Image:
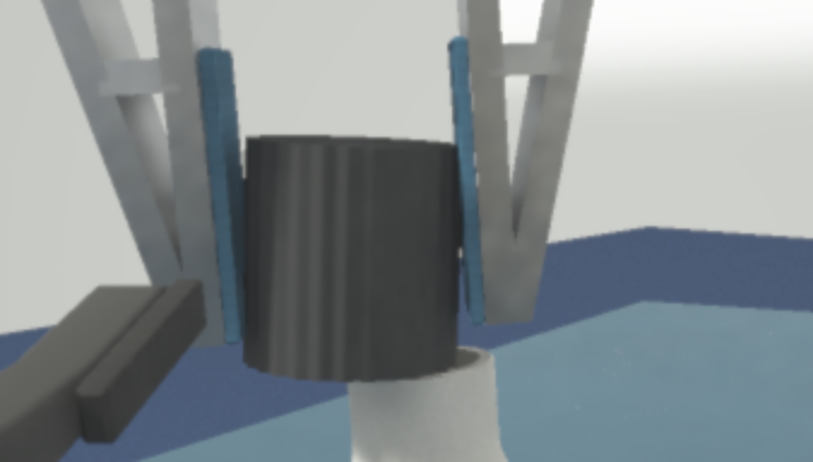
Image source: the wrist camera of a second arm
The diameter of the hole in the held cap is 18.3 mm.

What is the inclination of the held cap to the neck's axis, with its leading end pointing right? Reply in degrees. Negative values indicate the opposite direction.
-6
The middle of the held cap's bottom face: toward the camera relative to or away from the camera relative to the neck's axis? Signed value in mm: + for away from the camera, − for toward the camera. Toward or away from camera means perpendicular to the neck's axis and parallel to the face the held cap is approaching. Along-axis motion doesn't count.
-2.3
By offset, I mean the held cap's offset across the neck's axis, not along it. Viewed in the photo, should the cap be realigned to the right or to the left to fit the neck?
Right
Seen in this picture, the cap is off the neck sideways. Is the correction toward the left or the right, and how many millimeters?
Toward the right, 7.7 mm
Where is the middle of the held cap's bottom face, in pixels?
(351, 359)
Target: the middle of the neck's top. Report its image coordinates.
(420, 360)
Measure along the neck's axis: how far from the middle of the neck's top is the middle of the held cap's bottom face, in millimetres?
1.3 mm
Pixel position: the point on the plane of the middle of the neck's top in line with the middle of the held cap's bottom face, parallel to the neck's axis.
(352, 370)
